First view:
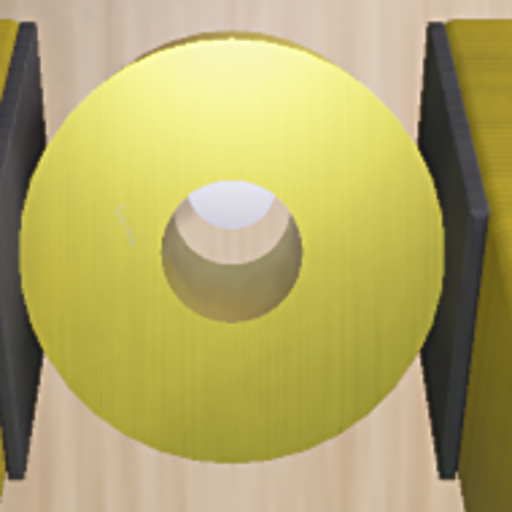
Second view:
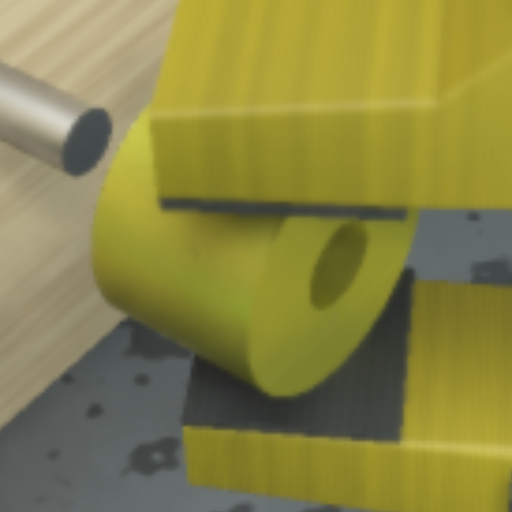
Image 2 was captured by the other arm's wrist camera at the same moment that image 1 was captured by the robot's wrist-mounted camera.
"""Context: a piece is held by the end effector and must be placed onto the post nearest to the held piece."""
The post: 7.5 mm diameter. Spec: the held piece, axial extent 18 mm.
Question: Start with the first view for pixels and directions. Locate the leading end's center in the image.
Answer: (231, 205)
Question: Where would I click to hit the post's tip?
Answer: (231, 184)
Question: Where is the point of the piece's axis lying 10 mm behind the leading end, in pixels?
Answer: (231, 228)
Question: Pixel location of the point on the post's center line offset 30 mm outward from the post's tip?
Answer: (230, 251)
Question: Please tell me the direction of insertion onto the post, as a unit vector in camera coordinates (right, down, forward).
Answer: [0.00, -0.01, 1.00]
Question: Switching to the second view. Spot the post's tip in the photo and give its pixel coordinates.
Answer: (87, 142)
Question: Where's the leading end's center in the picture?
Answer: (180, 188)
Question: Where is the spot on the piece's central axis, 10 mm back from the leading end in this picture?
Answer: (263, 228)
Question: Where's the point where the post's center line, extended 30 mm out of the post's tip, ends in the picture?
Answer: (332, 261)
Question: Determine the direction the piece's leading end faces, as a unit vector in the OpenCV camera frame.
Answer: [-0.71, -0.39, 0.58]
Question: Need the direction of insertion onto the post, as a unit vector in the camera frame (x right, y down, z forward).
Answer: [-0.71, -0.40, 0.58]
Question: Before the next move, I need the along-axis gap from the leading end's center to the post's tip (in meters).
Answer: 0.012
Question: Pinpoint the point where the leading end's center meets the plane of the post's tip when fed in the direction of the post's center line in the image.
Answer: (86, 142)
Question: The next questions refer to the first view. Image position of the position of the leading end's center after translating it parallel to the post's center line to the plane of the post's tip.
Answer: (232, 182)
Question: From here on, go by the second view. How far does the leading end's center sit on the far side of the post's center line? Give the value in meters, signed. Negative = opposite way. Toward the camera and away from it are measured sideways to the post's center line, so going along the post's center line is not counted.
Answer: 0.000
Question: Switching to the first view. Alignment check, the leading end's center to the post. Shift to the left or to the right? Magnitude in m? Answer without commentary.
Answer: 0.000 m
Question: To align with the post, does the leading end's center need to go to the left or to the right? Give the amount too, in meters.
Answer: 0.000 m
